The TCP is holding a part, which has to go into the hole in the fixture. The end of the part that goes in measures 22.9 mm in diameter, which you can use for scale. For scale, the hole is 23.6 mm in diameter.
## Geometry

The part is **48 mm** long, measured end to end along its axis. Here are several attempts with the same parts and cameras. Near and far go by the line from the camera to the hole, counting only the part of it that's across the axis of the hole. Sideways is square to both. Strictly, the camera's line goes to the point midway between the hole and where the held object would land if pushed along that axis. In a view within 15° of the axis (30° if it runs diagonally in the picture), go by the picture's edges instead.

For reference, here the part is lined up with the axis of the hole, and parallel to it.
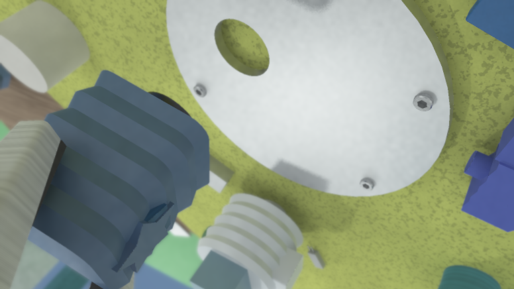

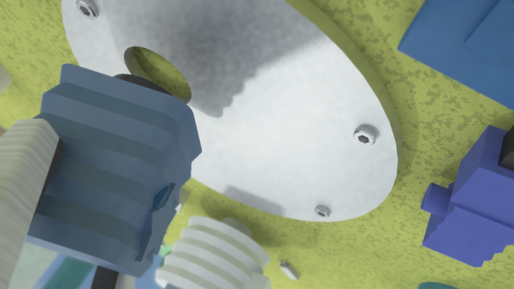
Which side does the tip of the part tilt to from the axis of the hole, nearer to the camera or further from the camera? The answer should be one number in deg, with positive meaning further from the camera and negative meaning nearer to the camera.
-0.9
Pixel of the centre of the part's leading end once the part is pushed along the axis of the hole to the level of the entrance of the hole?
(163, 79)
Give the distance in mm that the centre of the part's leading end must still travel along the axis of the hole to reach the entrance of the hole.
8 mm

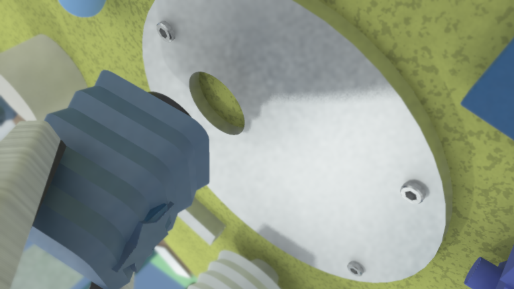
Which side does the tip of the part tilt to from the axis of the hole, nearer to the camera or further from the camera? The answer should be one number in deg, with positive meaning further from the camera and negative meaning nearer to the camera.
+3.0
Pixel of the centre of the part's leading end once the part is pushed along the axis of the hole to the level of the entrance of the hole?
(200, 98)
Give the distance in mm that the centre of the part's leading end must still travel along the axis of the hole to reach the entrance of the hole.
13 mm

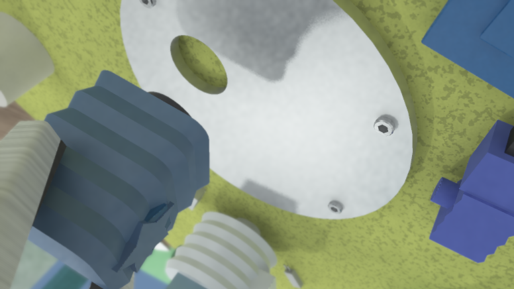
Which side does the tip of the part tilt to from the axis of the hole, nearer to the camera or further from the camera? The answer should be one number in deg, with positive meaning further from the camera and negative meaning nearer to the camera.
-0.7
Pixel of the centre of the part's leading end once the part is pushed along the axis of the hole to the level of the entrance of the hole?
(215, 76)
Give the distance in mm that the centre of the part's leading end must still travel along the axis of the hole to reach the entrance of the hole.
24 mm

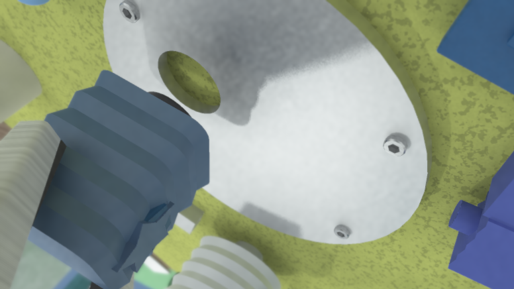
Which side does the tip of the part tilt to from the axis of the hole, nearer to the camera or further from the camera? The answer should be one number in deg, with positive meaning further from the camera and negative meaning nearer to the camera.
-1.8
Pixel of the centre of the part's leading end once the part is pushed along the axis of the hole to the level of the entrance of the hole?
(193, 98)
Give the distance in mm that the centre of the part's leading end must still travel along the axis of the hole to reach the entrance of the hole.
11 mm

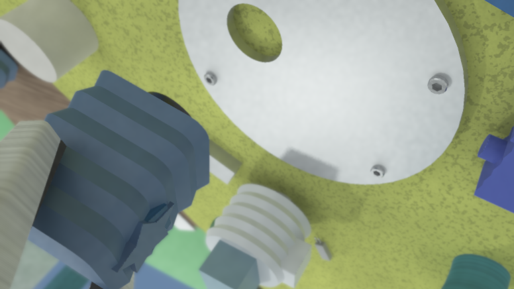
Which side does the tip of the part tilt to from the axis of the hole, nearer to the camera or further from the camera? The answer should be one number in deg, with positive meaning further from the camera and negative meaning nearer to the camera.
0.0
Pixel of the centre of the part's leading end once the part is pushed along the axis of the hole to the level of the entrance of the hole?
(250, 40)
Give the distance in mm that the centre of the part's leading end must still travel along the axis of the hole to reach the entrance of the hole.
46 mm

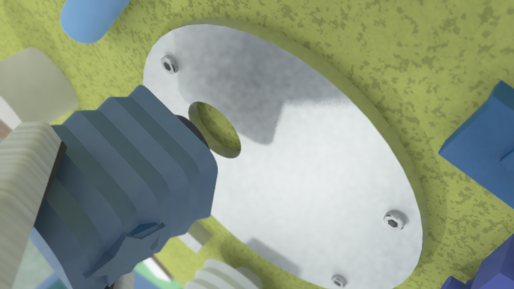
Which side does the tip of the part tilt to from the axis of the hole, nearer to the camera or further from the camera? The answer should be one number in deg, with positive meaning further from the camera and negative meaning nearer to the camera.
-0.1
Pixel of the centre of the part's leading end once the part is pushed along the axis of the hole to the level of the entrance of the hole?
(217, 124)
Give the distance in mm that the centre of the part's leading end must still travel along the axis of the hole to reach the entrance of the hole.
13 mm
